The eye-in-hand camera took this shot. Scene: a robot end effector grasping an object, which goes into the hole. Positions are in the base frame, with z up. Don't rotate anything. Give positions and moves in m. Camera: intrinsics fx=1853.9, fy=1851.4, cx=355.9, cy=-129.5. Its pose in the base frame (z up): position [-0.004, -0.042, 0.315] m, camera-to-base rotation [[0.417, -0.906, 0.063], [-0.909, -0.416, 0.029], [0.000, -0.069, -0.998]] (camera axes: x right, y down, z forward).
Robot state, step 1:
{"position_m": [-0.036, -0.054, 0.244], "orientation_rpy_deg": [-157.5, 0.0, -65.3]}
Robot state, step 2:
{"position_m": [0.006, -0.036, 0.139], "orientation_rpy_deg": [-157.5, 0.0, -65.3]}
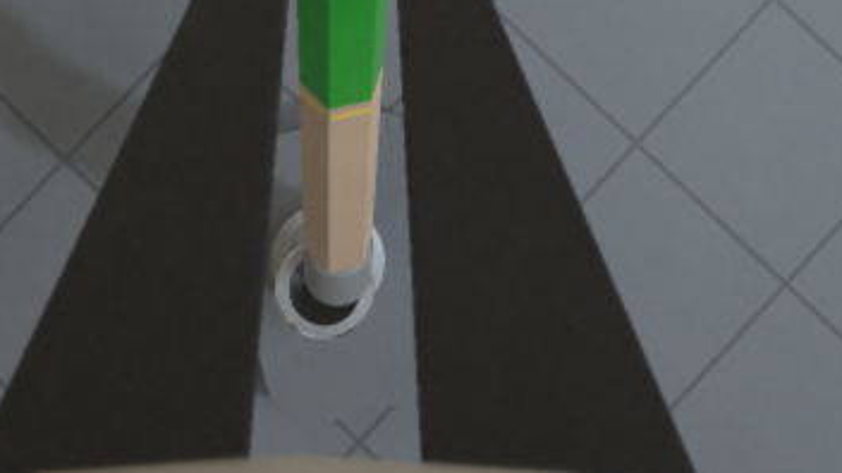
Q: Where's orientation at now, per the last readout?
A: [-157.5, 0.0, -65.3]
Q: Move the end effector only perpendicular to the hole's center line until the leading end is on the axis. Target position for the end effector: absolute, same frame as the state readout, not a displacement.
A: [0.003, -0.035, 0.139]
